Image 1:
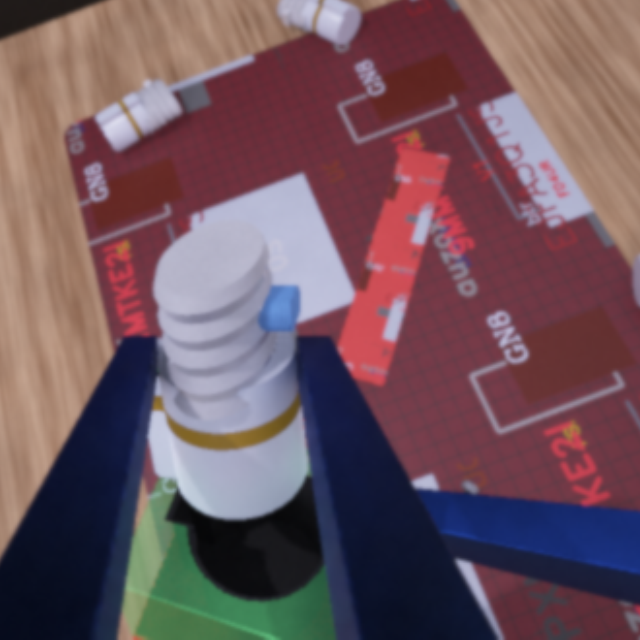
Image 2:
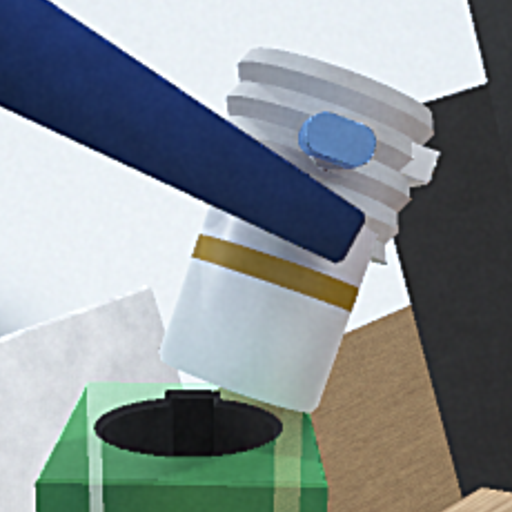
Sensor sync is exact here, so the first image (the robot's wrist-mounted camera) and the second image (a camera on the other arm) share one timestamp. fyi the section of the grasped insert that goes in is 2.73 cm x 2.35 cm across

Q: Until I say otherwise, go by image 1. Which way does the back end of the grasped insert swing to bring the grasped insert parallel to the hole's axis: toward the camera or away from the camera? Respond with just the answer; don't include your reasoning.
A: toward
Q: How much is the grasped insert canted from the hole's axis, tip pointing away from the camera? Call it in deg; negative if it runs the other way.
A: -21
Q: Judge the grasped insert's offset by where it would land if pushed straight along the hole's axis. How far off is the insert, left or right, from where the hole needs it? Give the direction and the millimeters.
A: 2.1 mm left
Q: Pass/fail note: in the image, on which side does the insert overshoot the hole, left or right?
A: Left
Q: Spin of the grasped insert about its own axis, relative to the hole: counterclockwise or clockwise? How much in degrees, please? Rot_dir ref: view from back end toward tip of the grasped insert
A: 6° counterclockwise
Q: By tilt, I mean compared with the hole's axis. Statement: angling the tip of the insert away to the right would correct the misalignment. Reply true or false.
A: false
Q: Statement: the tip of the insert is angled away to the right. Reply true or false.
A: true
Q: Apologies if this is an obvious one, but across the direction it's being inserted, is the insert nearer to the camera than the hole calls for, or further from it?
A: further
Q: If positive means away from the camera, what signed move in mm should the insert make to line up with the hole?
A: -7.9 mm
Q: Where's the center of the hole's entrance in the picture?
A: [260, 525]
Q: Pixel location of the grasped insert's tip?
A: [242, 472]
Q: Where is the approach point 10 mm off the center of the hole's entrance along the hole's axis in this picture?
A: [257, 498]
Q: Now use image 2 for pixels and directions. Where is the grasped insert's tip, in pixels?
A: [235, 384]
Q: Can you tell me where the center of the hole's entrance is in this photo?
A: [188, 424]
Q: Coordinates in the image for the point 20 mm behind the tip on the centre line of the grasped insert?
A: [283, 249]
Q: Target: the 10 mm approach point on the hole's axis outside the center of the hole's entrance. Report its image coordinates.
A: [188, 353]
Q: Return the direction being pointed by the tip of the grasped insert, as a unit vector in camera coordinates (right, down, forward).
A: [-0.33, 0.94, 0.07]
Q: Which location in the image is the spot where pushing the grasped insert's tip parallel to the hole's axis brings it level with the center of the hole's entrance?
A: [235, 413]
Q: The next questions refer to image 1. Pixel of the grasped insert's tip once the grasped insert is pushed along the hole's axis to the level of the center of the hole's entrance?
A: [244, 484]
